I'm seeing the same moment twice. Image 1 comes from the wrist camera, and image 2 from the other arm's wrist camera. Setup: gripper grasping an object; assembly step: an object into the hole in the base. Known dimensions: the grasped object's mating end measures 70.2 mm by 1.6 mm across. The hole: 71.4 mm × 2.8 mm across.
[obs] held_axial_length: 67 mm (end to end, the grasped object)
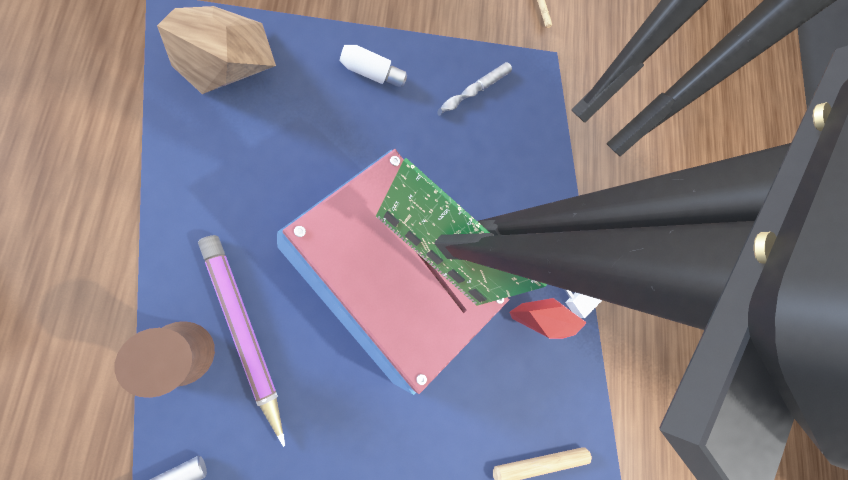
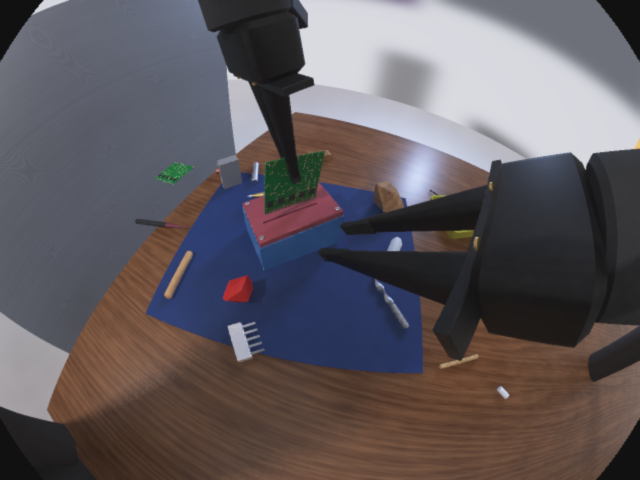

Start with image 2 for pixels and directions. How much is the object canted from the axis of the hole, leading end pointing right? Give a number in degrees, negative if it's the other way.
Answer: -9
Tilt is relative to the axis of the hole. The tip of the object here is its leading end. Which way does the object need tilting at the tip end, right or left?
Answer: Right
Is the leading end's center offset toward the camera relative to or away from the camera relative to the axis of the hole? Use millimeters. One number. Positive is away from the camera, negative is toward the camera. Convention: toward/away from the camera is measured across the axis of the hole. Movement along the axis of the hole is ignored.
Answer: 3
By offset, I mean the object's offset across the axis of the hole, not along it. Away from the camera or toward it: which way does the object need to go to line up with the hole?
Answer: toward
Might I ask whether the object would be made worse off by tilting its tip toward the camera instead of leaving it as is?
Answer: Yes
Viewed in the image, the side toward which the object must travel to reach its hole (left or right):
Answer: Left
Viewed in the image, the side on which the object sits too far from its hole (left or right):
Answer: Right
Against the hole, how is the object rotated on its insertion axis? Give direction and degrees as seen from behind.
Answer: Anticlockwise 8°
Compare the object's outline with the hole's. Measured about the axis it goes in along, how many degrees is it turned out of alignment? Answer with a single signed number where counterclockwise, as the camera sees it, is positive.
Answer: +8 degrees
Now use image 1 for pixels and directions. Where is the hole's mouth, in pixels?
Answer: (426, 261)
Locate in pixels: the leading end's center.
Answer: (427, 260)
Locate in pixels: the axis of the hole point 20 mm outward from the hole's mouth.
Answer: (441, 258)
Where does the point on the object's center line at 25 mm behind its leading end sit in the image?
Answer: (441, 248)
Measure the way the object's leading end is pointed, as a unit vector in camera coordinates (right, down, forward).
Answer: [-0.26, 0.26, 0.93]
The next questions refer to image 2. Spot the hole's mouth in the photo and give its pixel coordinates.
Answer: (290, 212)
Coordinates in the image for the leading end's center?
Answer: (291, 205)
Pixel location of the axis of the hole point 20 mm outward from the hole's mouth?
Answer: (289, 200)
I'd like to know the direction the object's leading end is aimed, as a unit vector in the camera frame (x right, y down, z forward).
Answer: [-0.17, 0.66, 0.73]
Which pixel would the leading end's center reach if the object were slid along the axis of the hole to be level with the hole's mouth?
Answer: (291, 210)
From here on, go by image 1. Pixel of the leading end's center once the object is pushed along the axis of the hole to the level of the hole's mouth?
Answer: (421, 261)
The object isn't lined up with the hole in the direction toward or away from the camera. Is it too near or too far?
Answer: Too near
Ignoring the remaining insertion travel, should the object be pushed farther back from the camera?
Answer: Yes.
